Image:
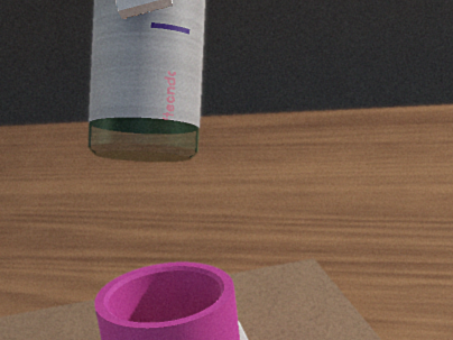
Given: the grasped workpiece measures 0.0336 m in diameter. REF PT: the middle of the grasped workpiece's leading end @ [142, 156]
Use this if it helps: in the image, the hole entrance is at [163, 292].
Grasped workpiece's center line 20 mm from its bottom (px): [145, 91]
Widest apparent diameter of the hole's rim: 114 px
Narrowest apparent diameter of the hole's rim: 51 px
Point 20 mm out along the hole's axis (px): [155, 236]
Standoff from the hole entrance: 46.3 mm
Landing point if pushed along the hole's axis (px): [163, 291]
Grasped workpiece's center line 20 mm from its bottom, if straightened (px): [132, 92]

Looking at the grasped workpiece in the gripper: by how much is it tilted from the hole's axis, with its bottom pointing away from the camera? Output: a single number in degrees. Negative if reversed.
-22

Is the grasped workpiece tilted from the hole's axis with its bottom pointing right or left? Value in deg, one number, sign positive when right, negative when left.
-11
